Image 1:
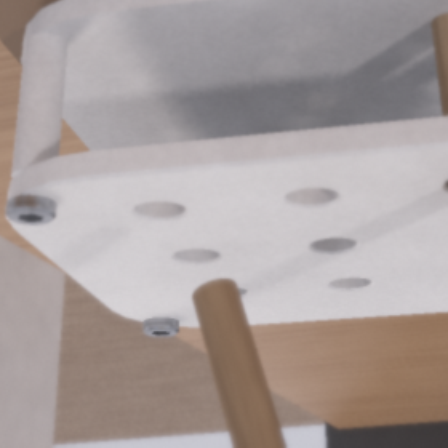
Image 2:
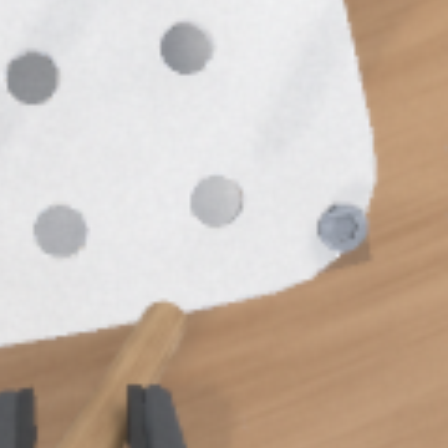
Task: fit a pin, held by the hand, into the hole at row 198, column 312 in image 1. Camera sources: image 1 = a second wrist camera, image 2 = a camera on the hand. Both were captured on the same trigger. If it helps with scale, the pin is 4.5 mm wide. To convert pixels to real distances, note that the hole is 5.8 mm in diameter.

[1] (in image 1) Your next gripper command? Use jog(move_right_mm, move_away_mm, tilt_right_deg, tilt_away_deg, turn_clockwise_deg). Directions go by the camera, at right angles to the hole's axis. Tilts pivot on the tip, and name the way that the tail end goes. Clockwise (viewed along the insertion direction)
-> jog(10.3, 8.4, -15, 13, 0)
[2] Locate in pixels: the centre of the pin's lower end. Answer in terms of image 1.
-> (214, 291)
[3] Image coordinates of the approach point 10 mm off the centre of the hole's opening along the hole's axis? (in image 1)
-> (317, 290)
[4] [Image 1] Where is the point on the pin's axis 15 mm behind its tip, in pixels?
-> (258, 443)
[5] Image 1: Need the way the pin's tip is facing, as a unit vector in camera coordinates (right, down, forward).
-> [-0.27, -0.67, 0.69]
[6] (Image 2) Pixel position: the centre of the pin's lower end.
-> (164, 322)
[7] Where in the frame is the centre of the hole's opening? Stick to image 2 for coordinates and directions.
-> (60, 232)
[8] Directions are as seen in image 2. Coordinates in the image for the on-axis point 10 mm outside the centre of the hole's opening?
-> (59, 238)
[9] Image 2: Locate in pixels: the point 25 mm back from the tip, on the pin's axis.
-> (101, 428)
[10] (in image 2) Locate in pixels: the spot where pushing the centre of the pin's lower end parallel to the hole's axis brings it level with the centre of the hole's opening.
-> (156, 307)
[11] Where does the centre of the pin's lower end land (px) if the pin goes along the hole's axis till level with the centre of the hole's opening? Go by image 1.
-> (214, 171)
